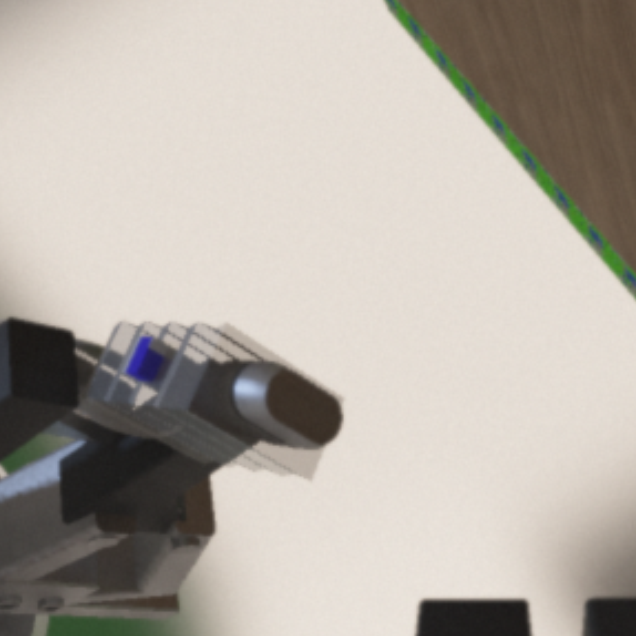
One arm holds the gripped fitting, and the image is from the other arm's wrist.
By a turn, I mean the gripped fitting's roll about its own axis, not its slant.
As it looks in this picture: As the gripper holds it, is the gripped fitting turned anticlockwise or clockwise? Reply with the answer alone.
clockwise

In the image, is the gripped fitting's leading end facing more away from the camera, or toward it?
toward

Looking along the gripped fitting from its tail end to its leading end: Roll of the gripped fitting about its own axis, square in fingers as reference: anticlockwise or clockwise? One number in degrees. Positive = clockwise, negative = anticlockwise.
-17

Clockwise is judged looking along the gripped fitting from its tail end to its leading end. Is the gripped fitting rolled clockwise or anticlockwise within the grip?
anticlockwise
